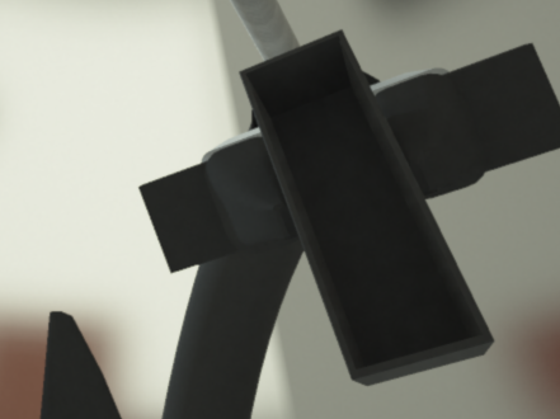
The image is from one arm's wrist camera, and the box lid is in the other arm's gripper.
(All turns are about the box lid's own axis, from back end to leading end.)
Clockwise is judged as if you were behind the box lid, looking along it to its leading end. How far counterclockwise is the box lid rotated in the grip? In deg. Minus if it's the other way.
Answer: -1
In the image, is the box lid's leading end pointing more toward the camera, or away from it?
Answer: Toward
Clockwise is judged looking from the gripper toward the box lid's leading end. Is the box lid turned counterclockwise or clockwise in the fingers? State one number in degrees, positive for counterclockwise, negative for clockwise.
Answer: -1
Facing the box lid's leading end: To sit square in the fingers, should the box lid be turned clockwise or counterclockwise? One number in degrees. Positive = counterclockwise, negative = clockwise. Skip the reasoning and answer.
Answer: -1
